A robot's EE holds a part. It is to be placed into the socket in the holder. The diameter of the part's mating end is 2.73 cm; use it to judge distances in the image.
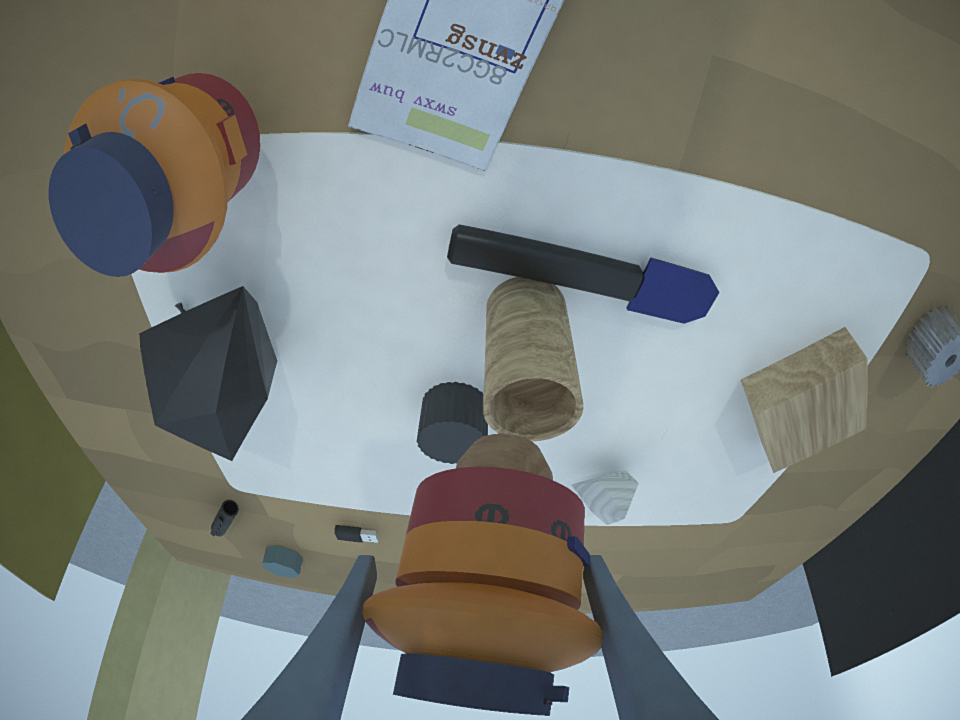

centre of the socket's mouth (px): [533, 411]
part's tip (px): [506, 453]
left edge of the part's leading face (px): [472, 450]
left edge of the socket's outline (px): [490, 412]
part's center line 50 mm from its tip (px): [483, 625]
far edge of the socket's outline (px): [533, 437]
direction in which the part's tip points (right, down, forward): [0.14, -0.73, 0.67]
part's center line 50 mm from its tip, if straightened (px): [507, 623]

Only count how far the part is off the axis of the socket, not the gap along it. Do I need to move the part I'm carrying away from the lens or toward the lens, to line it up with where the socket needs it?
I need to move it away from the lens.

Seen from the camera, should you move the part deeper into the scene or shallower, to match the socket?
Deeper

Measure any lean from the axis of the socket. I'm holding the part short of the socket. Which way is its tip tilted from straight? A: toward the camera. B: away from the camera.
A

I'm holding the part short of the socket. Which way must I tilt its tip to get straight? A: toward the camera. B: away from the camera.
B

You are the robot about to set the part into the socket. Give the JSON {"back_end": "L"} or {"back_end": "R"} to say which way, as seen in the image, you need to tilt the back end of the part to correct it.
{"back_end": "R"}

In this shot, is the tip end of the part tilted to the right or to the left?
It's tilted to the right.
